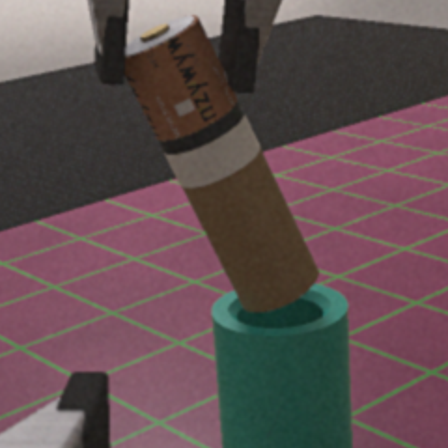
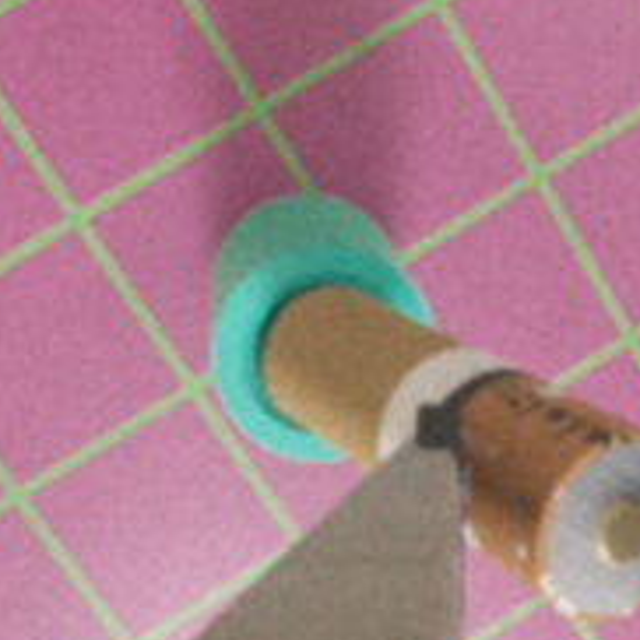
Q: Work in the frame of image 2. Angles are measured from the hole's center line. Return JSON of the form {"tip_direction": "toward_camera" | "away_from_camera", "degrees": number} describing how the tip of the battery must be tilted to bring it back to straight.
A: {"tip_direction": "away_from_camera", "degrees": 6}
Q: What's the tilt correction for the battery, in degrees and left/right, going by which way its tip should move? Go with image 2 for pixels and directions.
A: 20° right
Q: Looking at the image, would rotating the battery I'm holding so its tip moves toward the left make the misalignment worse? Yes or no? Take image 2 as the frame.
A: Yes
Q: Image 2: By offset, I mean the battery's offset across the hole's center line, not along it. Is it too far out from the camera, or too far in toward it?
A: Too far in toward the camera, 1.7 mm.
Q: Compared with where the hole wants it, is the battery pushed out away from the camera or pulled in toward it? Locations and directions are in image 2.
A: Pulled in
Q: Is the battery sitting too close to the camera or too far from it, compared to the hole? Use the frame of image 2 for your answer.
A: Too close
